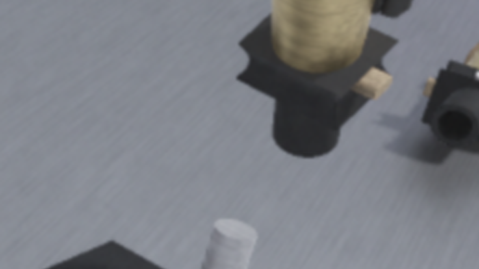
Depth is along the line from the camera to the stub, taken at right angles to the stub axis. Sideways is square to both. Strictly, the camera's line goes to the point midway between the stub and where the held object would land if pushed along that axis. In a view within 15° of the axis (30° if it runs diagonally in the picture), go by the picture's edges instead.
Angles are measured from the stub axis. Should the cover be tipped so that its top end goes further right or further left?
right
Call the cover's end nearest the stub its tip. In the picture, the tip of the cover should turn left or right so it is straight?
left
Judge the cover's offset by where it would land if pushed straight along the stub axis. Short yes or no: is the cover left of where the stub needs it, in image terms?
No
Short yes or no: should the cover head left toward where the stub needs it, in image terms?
Yes
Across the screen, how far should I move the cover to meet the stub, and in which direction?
6.7 mm to the left
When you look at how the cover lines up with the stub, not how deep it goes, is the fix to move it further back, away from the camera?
No
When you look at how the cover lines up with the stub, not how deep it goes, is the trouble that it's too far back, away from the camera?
Yes
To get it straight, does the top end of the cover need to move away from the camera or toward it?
Away
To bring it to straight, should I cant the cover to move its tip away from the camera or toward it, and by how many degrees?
Tip toward the camera, 28.6°
